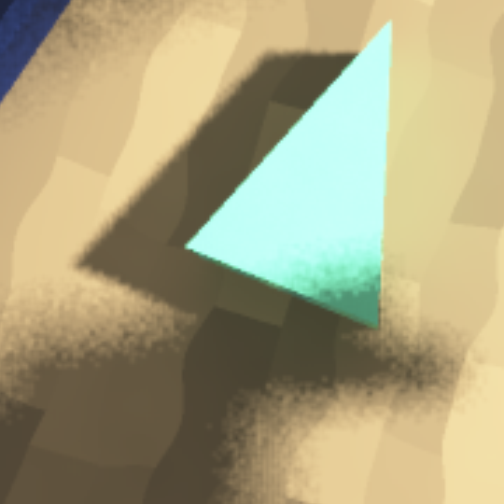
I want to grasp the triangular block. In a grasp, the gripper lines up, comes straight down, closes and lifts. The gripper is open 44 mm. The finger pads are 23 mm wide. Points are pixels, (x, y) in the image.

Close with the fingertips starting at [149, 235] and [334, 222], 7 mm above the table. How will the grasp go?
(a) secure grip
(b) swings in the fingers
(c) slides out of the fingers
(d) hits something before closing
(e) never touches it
d
